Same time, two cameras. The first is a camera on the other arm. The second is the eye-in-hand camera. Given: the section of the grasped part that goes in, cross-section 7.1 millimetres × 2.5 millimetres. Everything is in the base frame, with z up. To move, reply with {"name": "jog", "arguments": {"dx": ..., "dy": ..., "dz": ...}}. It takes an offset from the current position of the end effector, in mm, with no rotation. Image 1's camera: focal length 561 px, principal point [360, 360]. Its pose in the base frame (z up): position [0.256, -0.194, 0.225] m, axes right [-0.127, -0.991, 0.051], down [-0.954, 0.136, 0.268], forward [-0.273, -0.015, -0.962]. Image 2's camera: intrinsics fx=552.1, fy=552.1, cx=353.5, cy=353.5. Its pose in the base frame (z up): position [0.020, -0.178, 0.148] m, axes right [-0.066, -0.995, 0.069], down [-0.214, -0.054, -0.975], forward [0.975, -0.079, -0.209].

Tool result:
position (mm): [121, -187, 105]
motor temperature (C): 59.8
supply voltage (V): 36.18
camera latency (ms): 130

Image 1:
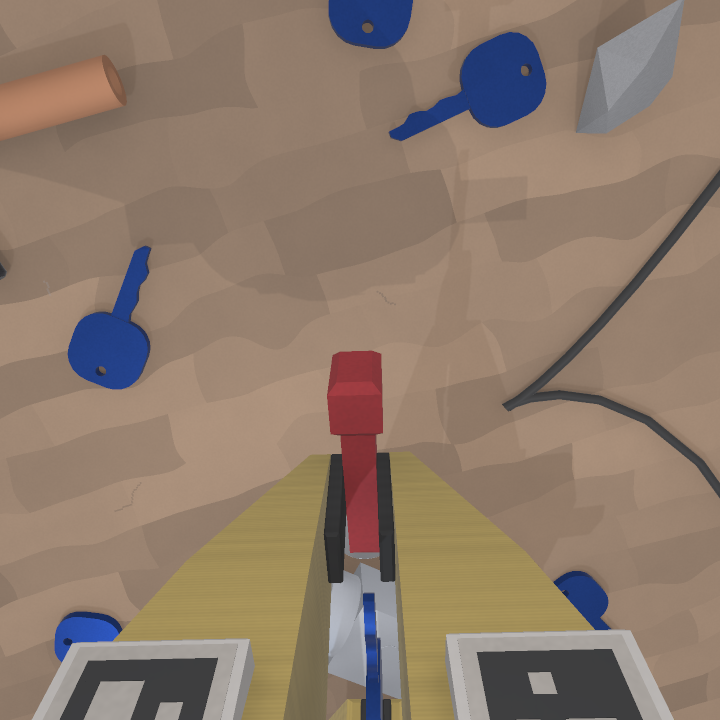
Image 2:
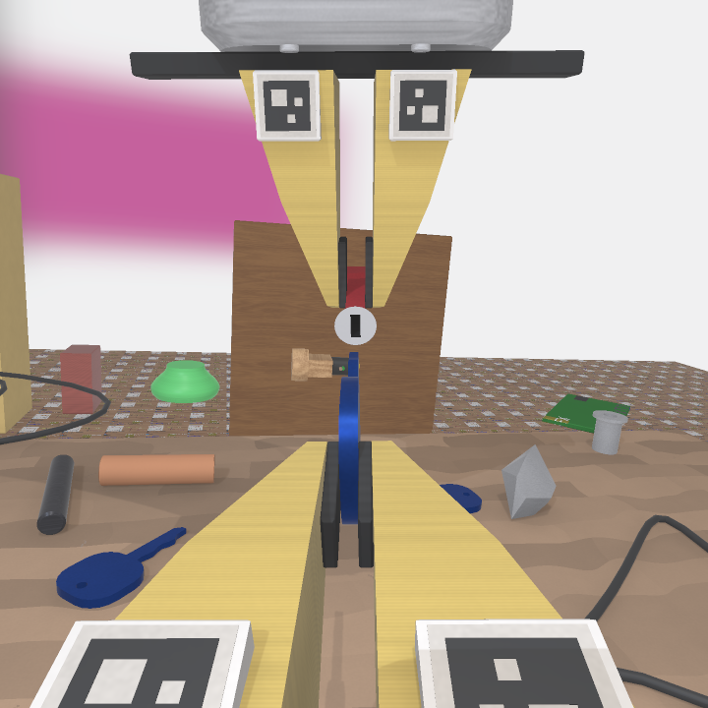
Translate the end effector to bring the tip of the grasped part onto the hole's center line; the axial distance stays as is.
{"name": "jog", "arguments": {"dx": 0, "dy": 0, "dz": 0}}
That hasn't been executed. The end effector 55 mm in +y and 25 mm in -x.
{"name": "jog", "arguments": {"dx": -25, "dy": 55, "dz": 0}}
